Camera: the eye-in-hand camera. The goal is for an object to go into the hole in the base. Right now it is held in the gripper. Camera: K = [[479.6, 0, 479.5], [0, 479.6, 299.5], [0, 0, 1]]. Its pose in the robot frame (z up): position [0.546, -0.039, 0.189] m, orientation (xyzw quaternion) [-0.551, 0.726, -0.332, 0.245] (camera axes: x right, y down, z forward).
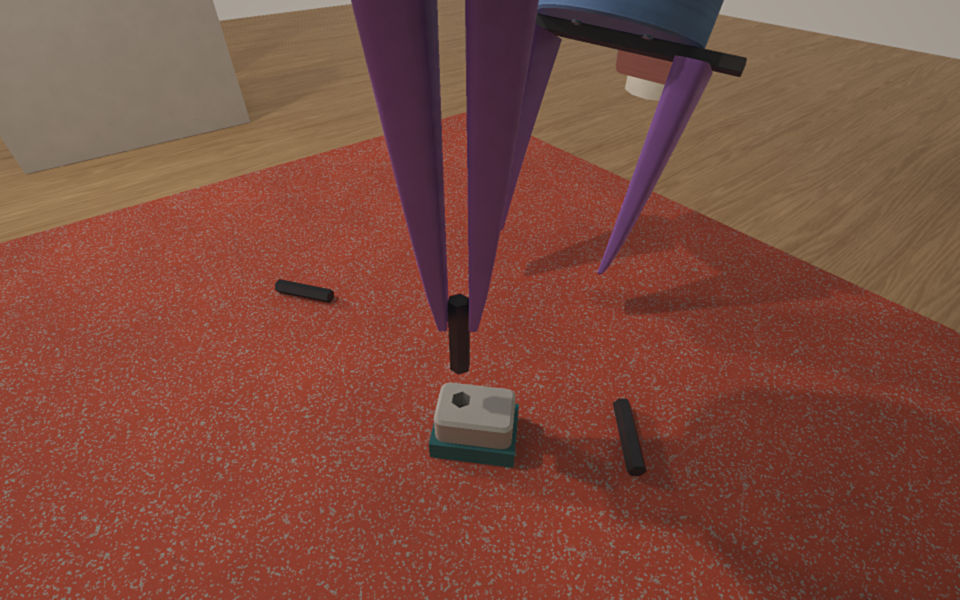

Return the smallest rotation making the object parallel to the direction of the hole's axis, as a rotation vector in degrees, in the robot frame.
[0, 0, 0]
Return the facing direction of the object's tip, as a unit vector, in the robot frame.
[0.00, 0.00, -1.00]
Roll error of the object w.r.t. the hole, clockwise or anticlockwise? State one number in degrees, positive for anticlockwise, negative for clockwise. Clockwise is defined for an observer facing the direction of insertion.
0
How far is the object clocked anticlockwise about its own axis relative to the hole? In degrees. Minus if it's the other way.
0
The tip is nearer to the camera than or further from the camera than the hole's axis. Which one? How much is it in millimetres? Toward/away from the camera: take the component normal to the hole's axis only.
0.1 mm further
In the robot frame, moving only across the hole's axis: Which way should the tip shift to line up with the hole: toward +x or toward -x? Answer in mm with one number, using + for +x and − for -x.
-0.1
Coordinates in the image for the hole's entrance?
(461, 399)
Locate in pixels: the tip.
(460, 367)
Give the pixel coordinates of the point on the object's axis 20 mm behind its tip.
(459, 331)
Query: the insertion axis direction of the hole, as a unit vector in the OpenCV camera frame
[-0.01, 0.75, 0.66]
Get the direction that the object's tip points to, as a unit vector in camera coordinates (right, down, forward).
[-0.01, 0.75, 0.66]
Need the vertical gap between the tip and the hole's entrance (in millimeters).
20.3
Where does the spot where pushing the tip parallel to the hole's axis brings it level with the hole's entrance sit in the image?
(461, 399)
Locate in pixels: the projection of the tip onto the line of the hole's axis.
(460, 367)
